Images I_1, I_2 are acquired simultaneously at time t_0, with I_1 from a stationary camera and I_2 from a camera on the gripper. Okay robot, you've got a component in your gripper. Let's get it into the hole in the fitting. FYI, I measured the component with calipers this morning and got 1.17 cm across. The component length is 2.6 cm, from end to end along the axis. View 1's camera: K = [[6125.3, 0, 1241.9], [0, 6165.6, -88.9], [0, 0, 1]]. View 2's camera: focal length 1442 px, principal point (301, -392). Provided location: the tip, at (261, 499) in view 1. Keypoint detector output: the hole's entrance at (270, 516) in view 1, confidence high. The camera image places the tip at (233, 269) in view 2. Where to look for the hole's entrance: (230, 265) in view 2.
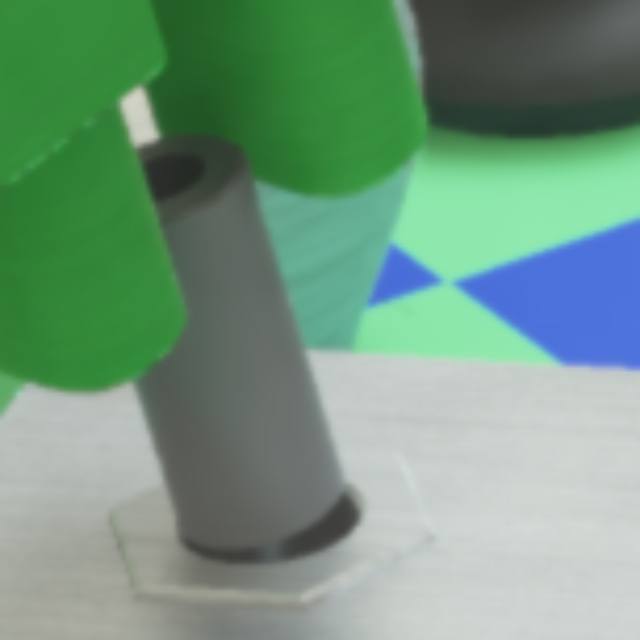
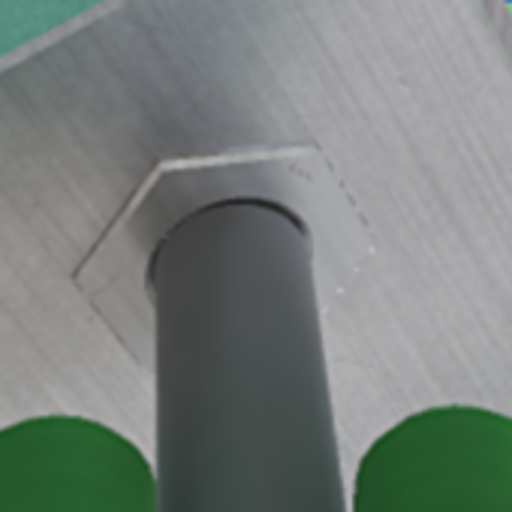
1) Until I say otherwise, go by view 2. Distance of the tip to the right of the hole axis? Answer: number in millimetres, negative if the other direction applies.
0.2

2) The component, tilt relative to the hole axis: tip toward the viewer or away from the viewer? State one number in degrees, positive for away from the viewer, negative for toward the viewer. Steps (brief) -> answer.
If it were straight, the component would be seen about 47° from end-on
It's seen about 42° from end-on
Its tail end leans 47 - 42 = 5° toward the viewer, so its tip points away from the viewer
Final answer: 5

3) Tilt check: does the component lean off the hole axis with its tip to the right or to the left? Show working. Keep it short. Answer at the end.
Tip at (233, 269)
10 mm back along its center line: (241, 378)
If it were straight, that would be at (263, 383)
The difference has a component of 20.1 px to the left
At about 14.97 px/mm, that's 20.1 / 14.97 = 1.3 mm
Its tail end leans asin(1.3 / 10) = 7° that way, so its tip points to the right
Final answer: right
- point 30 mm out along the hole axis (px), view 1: (223, 118)
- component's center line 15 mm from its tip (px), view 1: (203, 314)
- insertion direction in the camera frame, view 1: [0.04, 0.91, 0.40]
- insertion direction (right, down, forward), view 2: [-0.24, -0.36, 0.90]
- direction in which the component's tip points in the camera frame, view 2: [-0.10, -0.30, 0.95]
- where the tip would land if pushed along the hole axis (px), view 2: (230, 258)
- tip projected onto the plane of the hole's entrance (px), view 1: (263, 513)
